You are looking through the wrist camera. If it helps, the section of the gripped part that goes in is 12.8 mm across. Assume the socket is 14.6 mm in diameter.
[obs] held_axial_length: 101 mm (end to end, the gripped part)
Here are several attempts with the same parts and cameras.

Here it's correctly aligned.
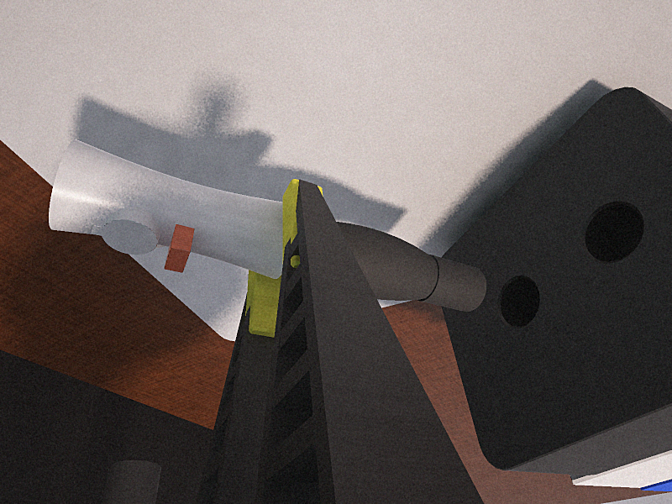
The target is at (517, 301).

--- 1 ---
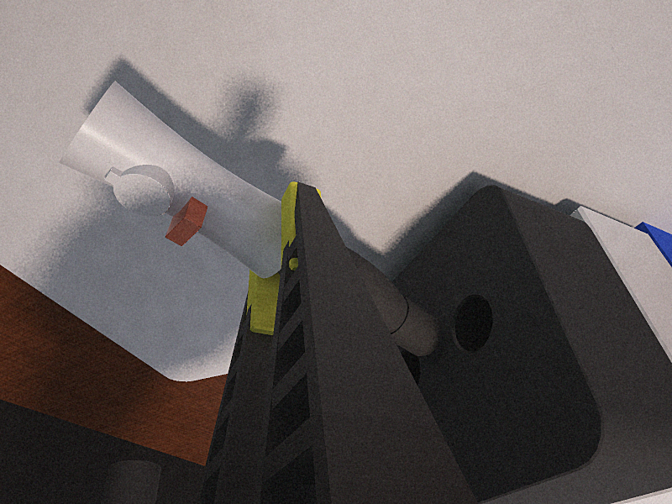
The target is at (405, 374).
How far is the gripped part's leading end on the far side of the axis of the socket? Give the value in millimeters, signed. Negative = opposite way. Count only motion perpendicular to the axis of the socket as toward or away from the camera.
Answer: -11

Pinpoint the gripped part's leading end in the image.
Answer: (425, 336)

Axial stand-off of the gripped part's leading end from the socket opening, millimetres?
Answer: 2 mm

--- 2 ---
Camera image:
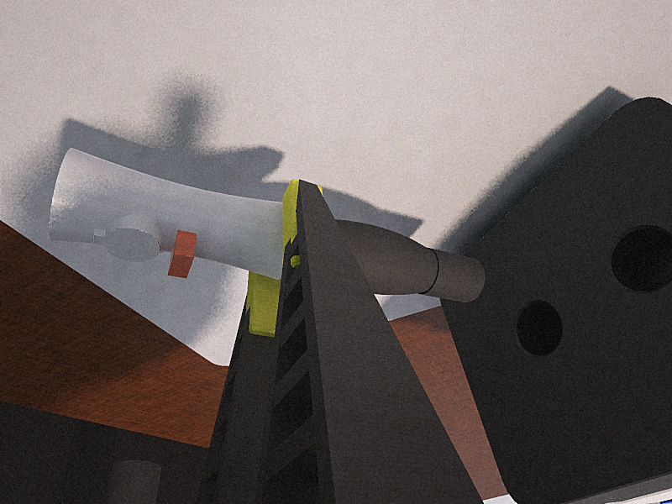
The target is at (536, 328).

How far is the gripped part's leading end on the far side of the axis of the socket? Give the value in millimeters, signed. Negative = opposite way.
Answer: 11

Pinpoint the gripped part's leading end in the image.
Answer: (469, 280)

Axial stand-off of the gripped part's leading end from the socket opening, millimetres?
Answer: 16 mm

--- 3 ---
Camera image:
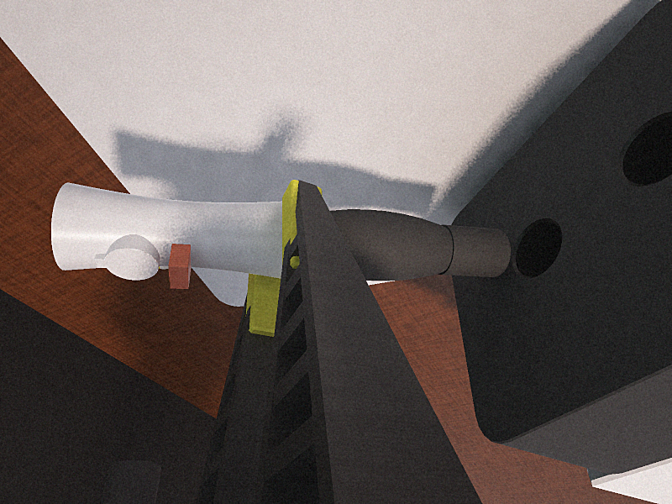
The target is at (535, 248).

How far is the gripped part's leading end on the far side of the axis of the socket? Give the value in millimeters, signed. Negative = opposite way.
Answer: 7

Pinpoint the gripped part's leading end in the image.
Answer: (496, 253)

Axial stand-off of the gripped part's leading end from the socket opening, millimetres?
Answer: 4 mm
